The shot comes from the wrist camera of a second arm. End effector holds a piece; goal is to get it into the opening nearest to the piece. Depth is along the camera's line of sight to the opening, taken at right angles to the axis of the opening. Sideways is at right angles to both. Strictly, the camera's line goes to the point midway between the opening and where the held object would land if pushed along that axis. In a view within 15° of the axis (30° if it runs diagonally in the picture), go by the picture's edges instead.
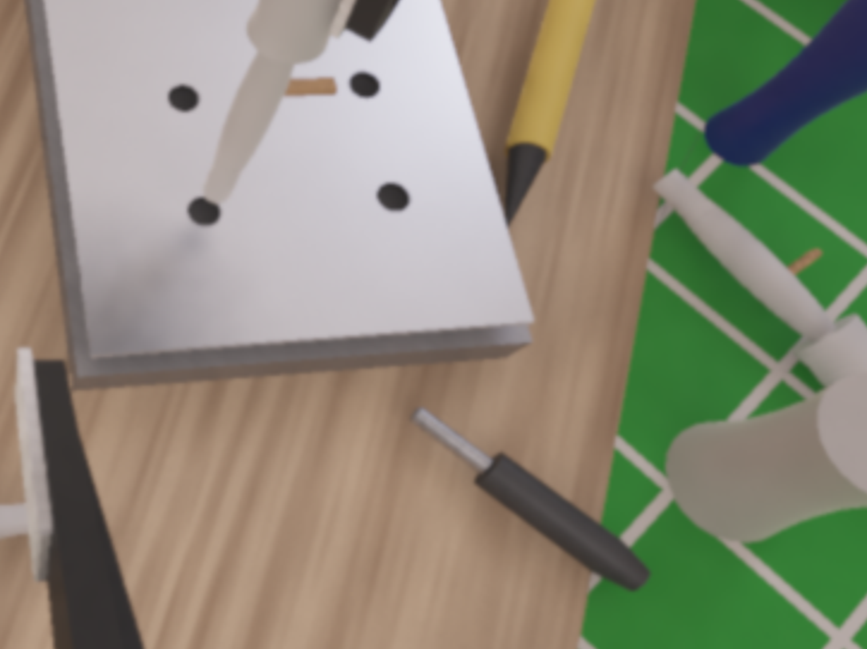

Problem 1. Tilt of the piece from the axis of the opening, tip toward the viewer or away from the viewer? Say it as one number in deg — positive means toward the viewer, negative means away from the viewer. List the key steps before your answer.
Tip at (216,191)
50 mm back along its center line: (297,10)
If it were straight, that would be at (288,49)
The difference has a component of 42.0 px away from the viewer
At about 5.2 px/mm, that's 42.0 / 5.2 = 8.1 mm
Its top leans asin(8.1 / 50) = 9° that way, so its tip points toward the viewer
So: 9
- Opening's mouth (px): (204,211)
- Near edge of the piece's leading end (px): (211,202)
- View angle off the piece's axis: 39°
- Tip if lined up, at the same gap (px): (216,186)
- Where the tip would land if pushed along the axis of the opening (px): (203,216)
